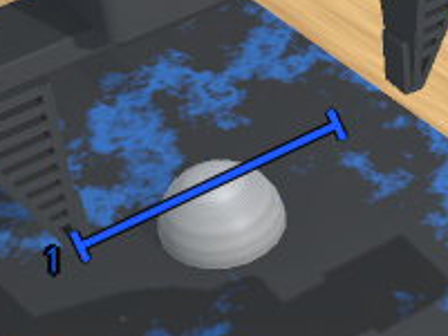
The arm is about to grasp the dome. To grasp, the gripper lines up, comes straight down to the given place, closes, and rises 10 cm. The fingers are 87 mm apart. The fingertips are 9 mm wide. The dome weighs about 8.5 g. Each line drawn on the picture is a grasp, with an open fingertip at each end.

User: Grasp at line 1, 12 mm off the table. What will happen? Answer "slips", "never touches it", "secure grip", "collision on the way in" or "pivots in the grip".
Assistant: slips
